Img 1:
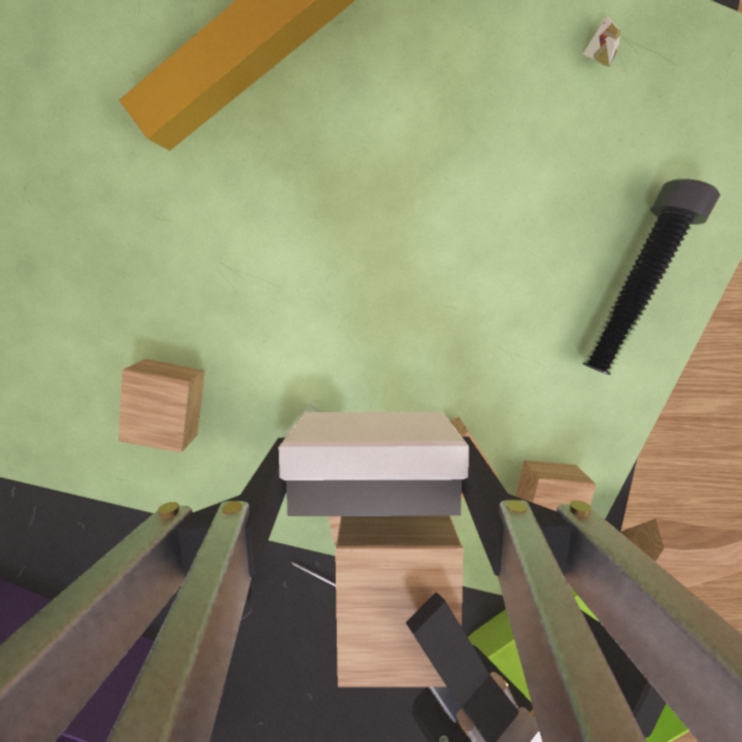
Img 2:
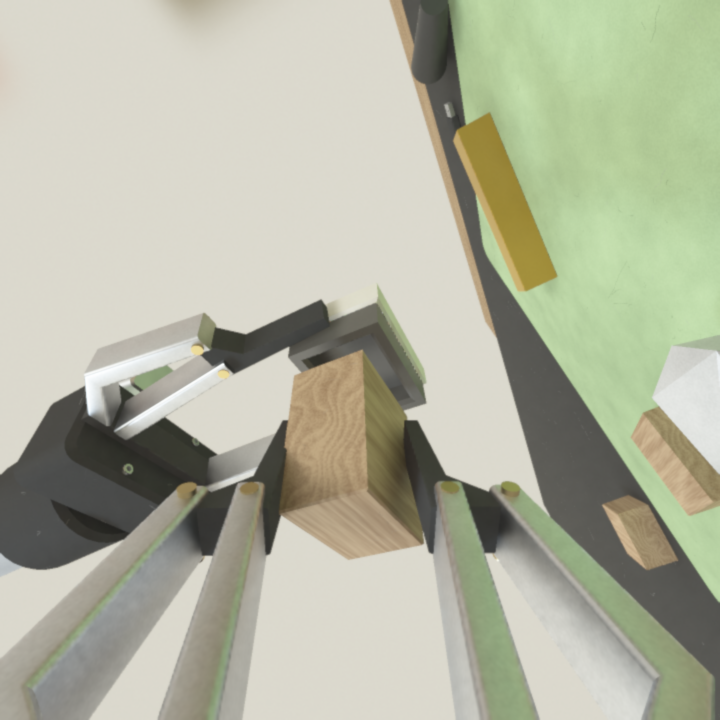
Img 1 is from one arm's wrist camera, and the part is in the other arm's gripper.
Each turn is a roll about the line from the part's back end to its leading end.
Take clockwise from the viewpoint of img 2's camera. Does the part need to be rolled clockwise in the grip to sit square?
yes
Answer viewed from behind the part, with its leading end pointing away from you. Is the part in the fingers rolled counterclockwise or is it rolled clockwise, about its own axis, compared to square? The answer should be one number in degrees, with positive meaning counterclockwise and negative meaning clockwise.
27
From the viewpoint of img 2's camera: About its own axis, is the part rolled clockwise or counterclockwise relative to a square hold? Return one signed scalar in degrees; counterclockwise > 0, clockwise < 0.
27
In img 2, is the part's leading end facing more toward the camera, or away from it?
away
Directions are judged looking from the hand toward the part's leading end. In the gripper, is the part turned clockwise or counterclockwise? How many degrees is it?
27° counterclockwise
